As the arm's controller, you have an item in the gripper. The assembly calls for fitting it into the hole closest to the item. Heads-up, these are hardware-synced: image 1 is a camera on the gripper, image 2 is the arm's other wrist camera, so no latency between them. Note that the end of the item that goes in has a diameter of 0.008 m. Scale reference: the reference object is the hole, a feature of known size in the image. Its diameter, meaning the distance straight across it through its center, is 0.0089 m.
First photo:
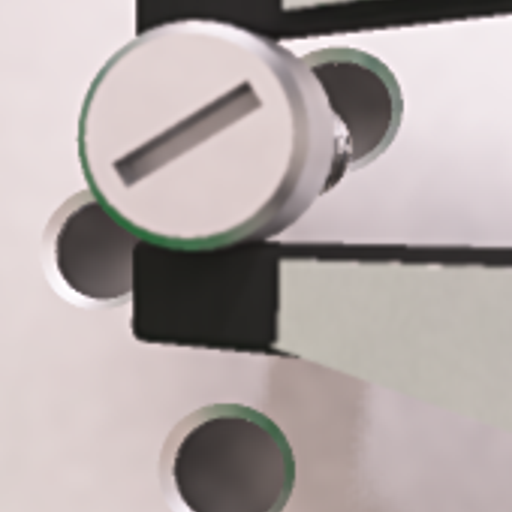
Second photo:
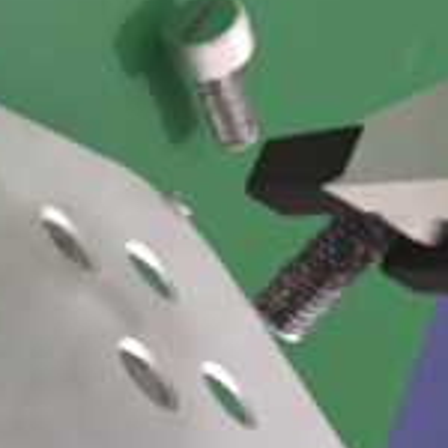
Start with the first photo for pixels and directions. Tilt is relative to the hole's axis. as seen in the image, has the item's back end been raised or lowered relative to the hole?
it's been lowered.
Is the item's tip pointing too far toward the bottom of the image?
No
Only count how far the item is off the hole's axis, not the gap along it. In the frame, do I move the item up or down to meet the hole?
up
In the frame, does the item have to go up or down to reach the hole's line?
It has to go up in the frame.
